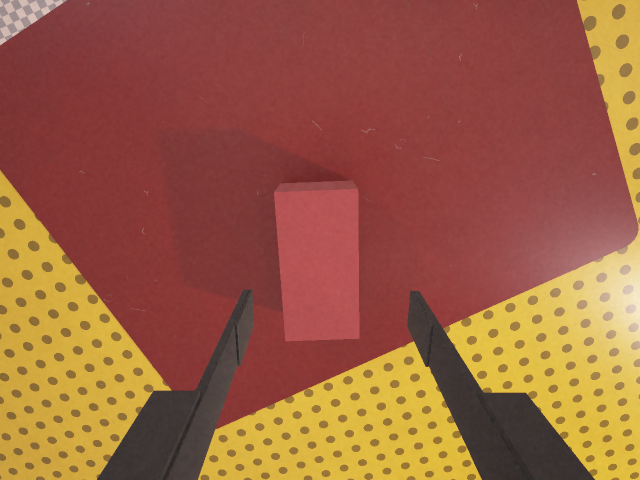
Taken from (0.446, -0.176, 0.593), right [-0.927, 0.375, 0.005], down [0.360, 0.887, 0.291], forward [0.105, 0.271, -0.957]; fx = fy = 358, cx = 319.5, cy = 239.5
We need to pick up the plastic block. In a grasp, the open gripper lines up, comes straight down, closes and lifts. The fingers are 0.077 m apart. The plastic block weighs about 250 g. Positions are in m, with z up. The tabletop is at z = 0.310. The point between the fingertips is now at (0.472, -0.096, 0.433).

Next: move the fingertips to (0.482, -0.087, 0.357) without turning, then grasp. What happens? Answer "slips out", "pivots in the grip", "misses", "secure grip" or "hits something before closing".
misses
